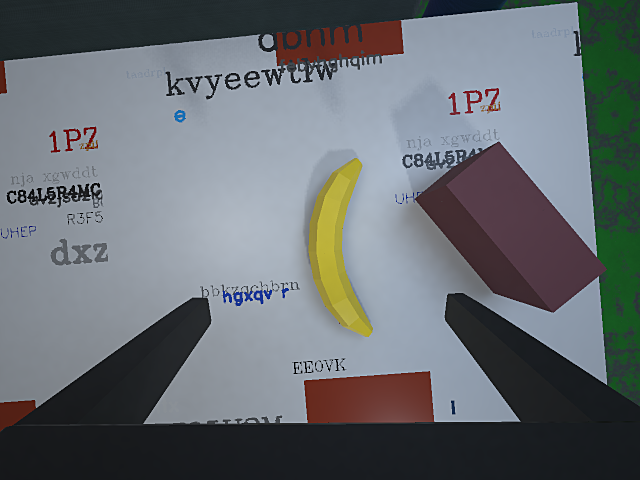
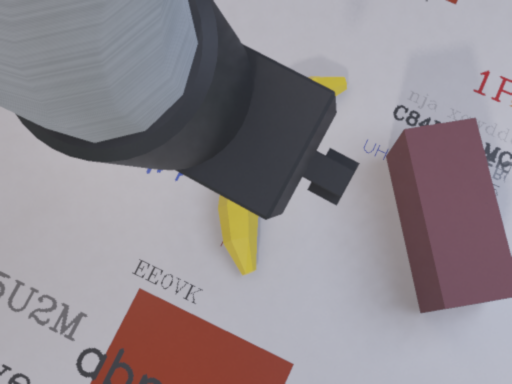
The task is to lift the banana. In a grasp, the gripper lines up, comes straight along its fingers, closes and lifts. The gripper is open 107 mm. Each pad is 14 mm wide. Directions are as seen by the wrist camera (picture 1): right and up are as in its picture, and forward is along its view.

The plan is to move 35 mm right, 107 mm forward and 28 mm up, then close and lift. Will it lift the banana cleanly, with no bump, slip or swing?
Yes.

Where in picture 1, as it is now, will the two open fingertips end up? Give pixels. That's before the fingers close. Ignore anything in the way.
(302, 244) and (424, 242)

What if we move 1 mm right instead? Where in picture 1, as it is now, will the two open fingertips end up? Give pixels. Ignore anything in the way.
(212, 309) and (448, 306)

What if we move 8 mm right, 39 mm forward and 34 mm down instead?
(250, 347) and (426, 345)

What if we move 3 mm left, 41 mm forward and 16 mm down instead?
(234, 317) and (407, 315)

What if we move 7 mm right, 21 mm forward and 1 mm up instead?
(240, 297) and (439, 293)
